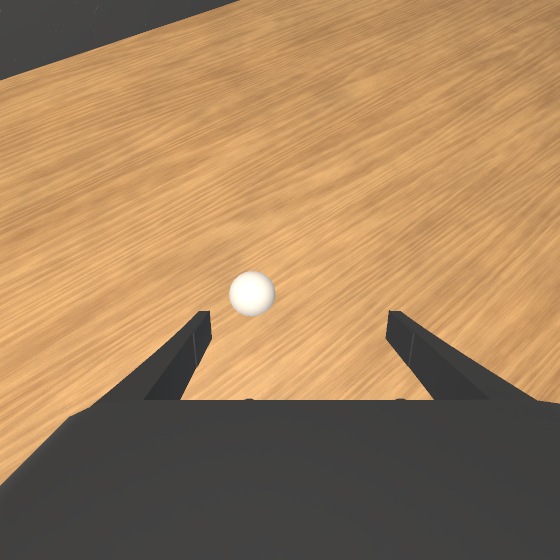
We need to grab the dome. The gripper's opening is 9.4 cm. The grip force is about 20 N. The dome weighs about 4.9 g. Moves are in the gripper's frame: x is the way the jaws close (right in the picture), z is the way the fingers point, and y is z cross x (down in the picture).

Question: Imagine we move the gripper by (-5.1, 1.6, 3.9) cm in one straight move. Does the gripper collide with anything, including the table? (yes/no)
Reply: yes

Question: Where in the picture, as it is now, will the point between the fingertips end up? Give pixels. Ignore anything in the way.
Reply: (220, 321)

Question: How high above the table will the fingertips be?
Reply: -1.0 cm
